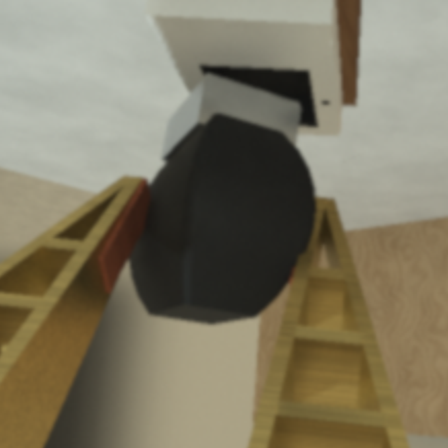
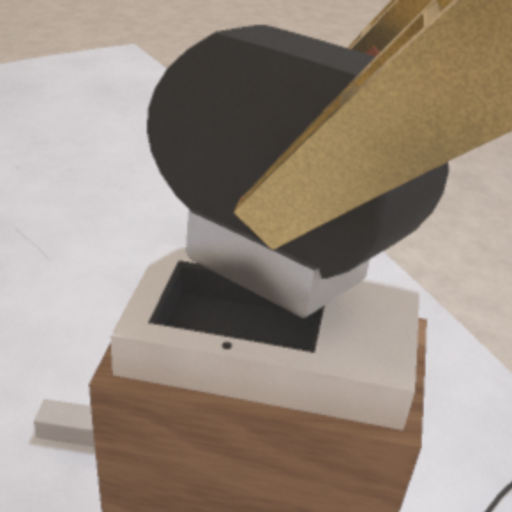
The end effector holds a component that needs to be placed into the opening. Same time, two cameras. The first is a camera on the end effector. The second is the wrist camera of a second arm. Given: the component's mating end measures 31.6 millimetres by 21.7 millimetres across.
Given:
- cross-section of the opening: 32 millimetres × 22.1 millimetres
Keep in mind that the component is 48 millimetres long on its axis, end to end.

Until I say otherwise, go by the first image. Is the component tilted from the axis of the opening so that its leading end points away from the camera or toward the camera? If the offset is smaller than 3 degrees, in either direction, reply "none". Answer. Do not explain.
none
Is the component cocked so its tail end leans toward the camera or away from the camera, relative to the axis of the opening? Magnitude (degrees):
0 degrees
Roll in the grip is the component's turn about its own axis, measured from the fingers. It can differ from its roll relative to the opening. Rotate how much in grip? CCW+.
+29°
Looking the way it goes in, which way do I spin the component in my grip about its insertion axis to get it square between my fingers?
Counterclockwise
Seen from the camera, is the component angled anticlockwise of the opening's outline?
No
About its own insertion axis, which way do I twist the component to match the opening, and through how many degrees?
Counterclockwise, through 29 degrees.
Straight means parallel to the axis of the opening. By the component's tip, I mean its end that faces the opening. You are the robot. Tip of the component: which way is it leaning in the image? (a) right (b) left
a
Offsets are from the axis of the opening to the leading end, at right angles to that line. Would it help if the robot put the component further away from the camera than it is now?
Yes
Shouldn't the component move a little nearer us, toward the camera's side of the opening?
No
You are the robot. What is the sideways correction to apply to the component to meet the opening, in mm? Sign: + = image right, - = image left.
+7.3 mm
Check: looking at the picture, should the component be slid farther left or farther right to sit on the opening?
Farther right
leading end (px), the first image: (231, 109)
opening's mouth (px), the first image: (264, 99)
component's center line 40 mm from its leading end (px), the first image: (205, 278)
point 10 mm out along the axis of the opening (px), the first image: (261, 138)
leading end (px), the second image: (275, 270)
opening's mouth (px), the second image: (242, 303)
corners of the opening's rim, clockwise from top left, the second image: (181, 263), (324, 287), (310, 349), (153, 321)
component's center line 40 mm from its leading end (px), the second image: (300, 89)
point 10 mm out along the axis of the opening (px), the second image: (245, 263)
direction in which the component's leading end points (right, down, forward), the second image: [-0.10, 0.73, 0.67]
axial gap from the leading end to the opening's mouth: 0.0053 m
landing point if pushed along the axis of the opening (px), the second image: (272, 290)
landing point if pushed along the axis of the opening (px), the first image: (233, 88)
